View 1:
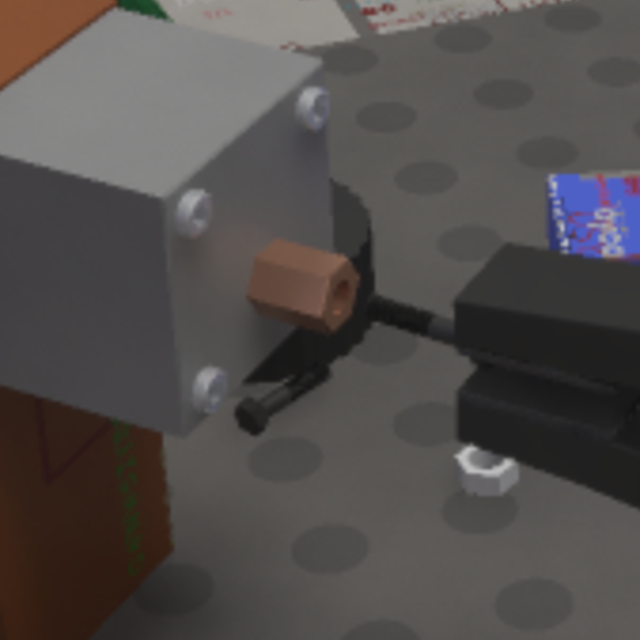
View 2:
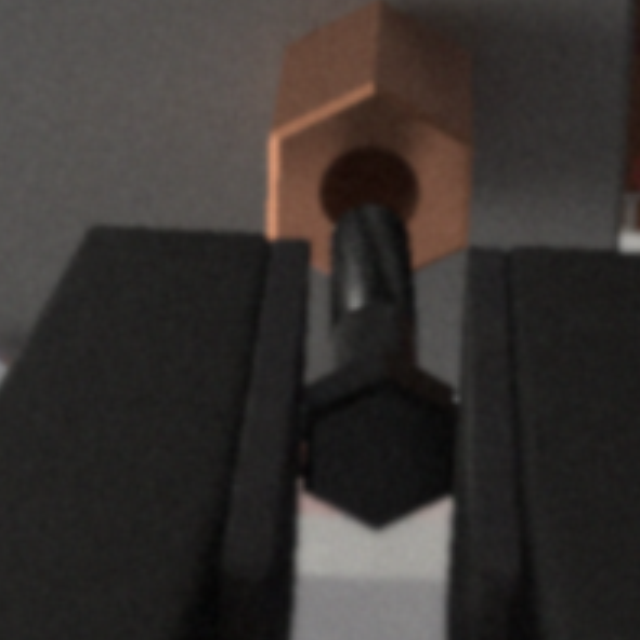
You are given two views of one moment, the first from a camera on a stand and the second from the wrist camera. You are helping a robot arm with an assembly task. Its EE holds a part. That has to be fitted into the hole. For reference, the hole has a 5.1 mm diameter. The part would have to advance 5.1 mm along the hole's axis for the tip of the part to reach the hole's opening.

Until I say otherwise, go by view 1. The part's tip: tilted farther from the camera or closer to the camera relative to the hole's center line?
Closer
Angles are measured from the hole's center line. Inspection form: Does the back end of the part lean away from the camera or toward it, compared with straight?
The back end leans 2° away from the camera.
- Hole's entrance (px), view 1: (340, 296)
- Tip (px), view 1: (371, 306)
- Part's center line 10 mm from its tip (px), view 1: (431, 325)
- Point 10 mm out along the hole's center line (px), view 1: (400, 313)
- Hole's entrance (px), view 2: (369, 193)
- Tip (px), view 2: (369, 239)
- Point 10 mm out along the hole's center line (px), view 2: (363, 283)
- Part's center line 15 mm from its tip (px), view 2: (377, 393)
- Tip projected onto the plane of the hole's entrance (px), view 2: (372, 195)
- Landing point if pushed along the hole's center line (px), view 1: (340, 298)
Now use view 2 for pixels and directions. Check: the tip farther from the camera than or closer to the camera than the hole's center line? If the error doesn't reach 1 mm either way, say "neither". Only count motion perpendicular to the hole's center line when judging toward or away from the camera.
neither
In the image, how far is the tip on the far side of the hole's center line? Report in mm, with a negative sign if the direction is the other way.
0.1
